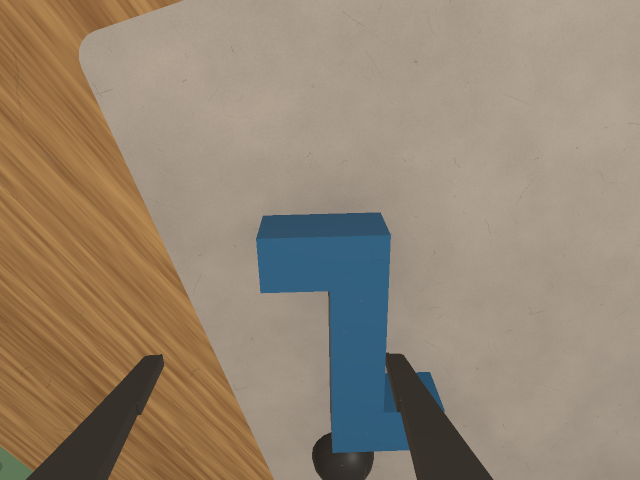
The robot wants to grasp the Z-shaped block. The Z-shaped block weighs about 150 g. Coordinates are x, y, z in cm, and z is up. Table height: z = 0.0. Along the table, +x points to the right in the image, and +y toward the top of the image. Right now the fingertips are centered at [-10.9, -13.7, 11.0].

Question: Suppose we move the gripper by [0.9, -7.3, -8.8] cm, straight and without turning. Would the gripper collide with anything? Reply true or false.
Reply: true

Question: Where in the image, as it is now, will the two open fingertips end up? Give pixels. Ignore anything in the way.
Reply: [249, 369] and [369, 368]
